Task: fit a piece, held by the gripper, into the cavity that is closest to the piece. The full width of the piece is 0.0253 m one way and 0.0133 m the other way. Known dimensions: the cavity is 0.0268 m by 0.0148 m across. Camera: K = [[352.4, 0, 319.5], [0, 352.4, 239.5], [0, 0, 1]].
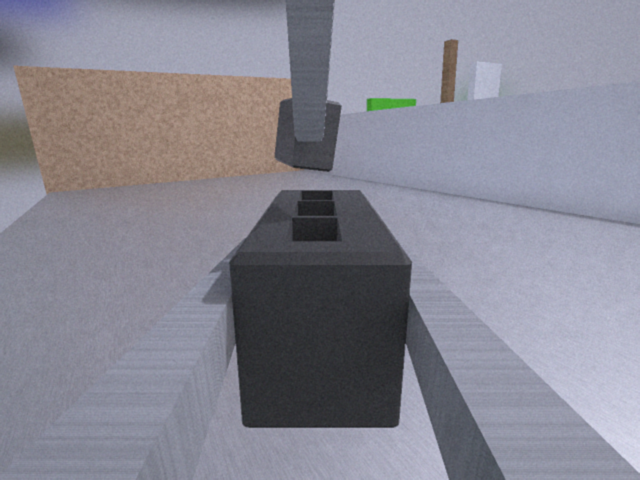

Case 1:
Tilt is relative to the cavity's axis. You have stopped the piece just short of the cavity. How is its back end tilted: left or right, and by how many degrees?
Right, 8°
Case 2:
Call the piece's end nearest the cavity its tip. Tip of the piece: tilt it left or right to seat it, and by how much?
Right by 8°
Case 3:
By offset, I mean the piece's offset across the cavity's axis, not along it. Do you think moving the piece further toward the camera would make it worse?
Yes
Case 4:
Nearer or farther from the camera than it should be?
nearer
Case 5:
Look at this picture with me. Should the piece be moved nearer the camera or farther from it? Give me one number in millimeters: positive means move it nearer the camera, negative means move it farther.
-5 mm
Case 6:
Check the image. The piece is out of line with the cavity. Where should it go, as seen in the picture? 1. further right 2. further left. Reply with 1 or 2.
1
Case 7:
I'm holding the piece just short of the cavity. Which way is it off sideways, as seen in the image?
Left.
